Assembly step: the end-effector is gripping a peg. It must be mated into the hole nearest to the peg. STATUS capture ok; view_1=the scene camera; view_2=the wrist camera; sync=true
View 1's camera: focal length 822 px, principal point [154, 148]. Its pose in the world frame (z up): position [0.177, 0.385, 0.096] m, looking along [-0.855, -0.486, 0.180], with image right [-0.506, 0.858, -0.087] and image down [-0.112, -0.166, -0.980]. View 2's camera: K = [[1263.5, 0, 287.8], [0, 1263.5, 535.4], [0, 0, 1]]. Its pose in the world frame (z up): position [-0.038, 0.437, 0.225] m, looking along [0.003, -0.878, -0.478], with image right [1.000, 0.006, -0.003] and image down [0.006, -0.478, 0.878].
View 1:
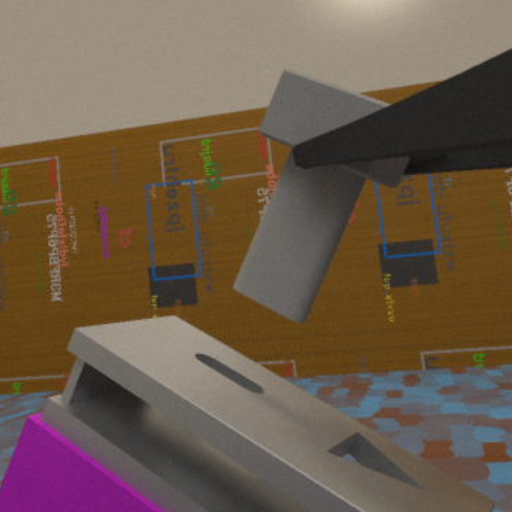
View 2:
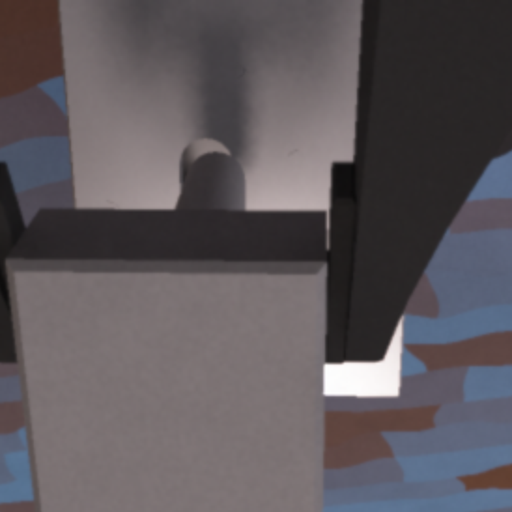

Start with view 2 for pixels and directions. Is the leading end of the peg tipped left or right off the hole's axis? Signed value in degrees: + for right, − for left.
+2
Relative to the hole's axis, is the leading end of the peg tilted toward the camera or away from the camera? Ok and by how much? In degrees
0°
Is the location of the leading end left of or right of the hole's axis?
Right
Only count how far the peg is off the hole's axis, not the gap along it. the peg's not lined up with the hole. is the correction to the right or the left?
to the left
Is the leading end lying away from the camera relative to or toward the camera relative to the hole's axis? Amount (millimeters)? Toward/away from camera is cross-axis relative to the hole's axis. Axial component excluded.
Toward, 4.7 mm
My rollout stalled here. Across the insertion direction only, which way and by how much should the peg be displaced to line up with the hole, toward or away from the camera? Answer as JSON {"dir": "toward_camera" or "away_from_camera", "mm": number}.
{"dir": "away_from_camera", "mm": 4.7}
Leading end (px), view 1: [268, 304]
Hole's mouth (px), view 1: [229, 373]
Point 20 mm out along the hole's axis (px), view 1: [254, 312]
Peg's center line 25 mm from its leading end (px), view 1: [301, 225]
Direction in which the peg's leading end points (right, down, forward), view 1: [-0.38, 0.92, 0.07]
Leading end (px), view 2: [217, 230]
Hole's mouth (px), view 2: [207, 210]
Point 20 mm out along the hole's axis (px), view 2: [200, 246]
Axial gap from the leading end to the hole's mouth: 24.7 mm
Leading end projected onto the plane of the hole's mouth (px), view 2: [224, 185]
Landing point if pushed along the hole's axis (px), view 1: [236, 381]
